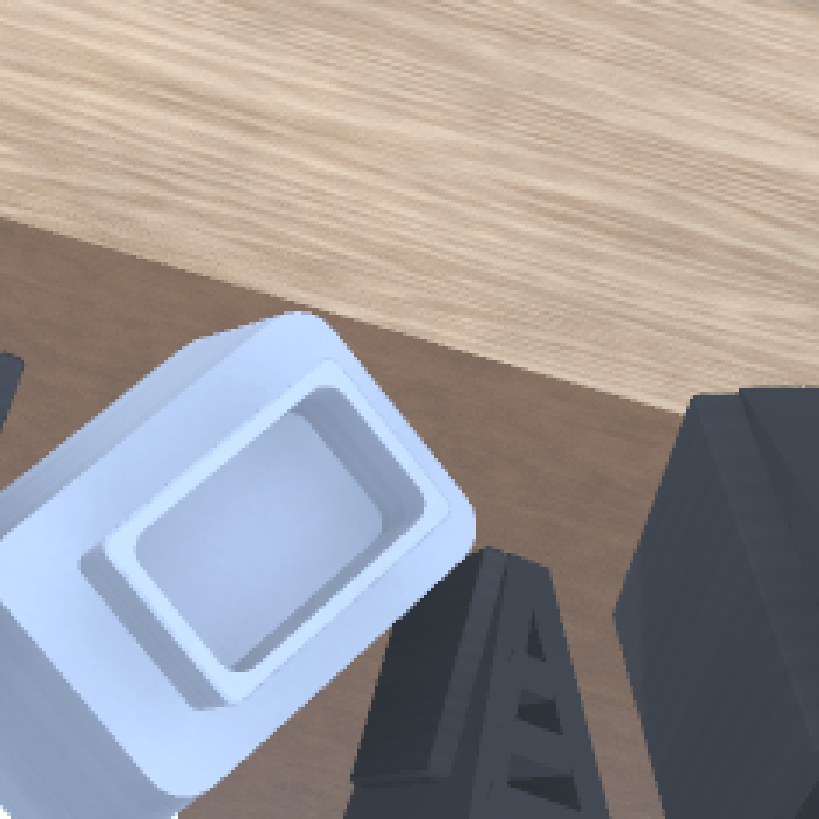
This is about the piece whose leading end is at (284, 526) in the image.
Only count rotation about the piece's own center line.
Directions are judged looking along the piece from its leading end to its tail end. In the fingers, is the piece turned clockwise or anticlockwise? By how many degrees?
clockwise, 30.7°
